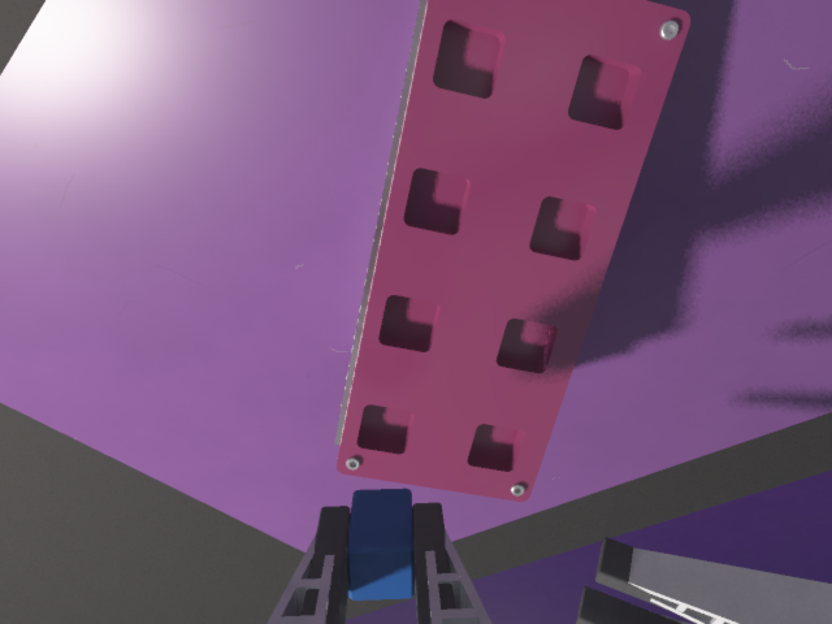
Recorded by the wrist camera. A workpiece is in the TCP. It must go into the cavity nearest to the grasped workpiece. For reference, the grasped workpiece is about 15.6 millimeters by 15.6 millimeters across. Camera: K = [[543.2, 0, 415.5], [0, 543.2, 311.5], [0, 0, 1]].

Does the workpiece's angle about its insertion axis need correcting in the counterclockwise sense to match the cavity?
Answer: No.
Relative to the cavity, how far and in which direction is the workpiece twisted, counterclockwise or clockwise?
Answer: It's twisted 13° counterclockwise.
